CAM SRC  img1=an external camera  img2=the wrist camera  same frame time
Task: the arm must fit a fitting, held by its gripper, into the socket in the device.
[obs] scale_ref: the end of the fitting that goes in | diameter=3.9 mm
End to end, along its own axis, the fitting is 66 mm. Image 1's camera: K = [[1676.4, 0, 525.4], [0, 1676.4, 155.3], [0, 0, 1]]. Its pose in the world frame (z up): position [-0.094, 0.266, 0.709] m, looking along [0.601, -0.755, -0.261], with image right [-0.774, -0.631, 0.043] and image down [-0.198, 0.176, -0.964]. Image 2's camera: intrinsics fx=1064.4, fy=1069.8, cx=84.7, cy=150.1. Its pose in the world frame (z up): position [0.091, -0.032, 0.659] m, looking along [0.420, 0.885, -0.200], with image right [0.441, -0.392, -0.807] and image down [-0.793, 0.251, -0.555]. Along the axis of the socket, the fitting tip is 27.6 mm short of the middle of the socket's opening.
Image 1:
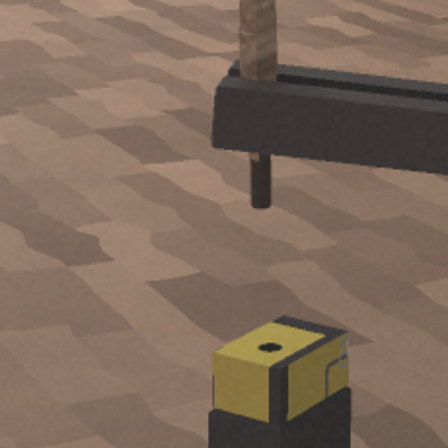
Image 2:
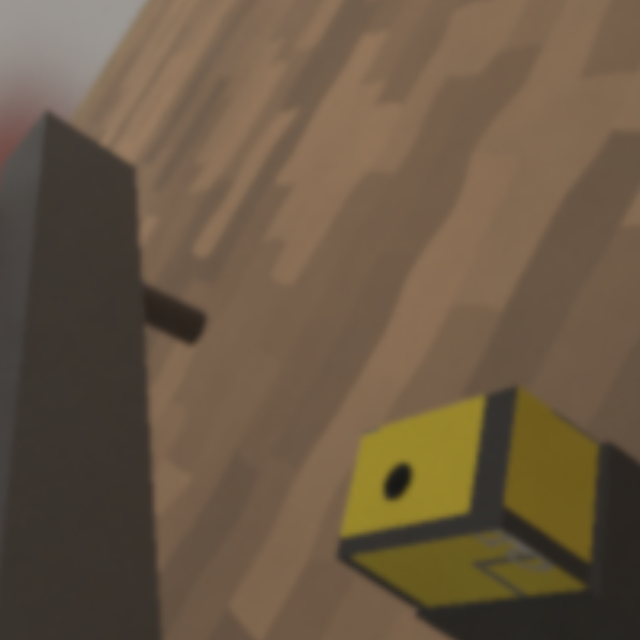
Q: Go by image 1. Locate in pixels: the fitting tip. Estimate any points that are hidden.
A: (261, 205)
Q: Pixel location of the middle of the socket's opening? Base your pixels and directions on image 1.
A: (270, 347)
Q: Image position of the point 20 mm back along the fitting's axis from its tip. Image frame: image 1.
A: (259, 104)
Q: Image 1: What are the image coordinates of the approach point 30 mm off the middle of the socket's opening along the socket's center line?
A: (270, 194)
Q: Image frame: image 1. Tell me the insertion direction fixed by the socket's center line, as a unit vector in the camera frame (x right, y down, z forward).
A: [-0.04, 0.96, 0.26]
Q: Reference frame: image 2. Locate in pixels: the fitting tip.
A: (198, 329)
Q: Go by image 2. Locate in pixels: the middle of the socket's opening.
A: (397, 481)
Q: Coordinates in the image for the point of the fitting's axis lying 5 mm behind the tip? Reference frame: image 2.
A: (155, 308)
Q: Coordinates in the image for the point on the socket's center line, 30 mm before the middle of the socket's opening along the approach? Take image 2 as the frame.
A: (174, 333)
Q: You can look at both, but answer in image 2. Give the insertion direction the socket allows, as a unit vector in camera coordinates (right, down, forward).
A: [0.81, 0.56, 0.20]
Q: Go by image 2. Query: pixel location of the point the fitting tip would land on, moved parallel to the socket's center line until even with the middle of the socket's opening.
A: (400, 464)
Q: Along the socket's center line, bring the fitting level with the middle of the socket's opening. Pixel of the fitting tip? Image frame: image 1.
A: (261, 345)
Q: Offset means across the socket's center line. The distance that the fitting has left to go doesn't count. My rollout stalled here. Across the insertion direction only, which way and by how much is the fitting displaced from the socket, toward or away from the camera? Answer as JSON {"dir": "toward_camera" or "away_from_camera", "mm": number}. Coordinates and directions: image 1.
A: {"dir": "away_from_camera", "mm": 1.1}
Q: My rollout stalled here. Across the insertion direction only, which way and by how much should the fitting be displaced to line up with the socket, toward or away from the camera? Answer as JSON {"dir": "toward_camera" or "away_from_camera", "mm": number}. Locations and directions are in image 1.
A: {"dir": "toward_camera", "mm": 1.1}
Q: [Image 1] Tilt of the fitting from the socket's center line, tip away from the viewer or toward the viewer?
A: Away
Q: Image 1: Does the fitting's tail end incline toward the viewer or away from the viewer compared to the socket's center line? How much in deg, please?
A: 8.3 degrees toward
